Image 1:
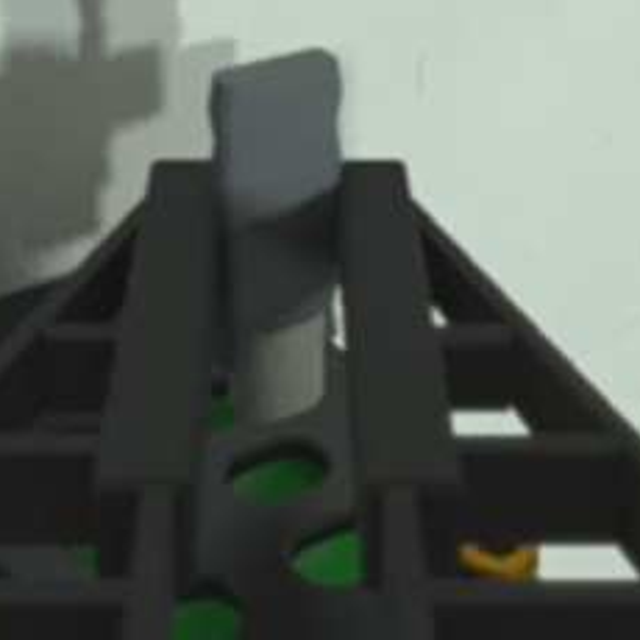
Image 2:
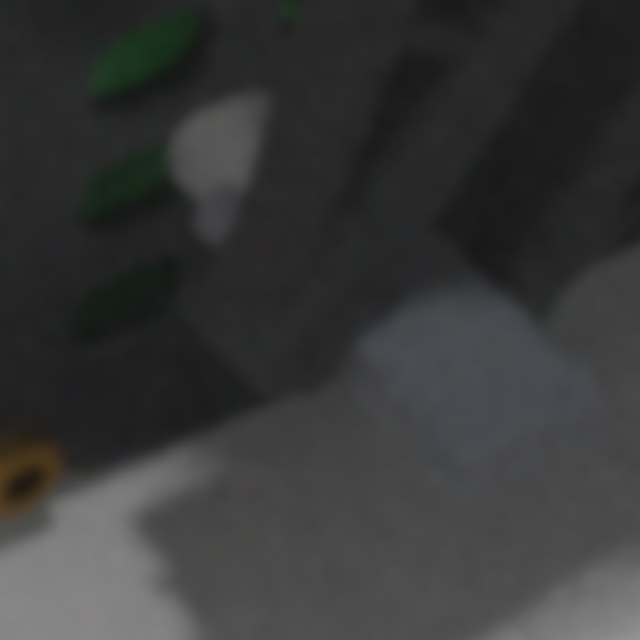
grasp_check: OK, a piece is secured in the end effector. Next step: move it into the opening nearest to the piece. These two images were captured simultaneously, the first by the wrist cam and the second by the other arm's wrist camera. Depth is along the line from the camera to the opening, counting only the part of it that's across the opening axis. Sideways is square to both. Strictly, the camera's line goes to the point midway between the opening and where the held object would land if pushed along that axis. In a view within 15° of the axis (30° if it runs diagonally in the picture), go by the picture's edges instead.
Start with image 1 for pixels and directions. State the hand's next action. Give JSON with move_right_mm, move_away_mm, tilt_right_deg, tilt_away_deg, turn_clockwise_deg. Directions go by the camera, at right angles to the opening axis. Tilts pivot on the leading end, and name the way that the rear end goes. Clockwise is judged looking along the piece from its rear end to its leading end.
{"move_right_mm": 0.1, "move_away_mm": -0.2, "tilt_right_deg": 0, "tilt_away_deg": 0, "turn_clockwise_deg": 0}
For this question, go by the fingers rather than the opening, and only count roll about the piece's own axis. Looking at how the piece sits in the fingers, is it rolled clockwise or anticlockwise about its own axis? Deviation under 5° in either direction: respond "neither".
anticlockwise
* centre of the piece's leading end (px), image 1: (276, 398)
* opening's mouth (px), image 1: (277, 467)
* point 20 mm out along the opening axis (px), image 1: (277, 252)
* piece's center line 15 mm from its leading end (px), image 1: (276, 233)
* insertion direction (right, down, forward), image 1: [0.00, 0.94, 0.34]
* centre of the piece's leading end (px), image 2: (220, 132)
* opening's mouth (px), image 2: (156, 64)
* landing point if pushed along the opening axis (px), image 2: (155, 66)
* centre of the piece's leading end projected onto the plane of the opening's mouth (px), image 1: (276, 466)
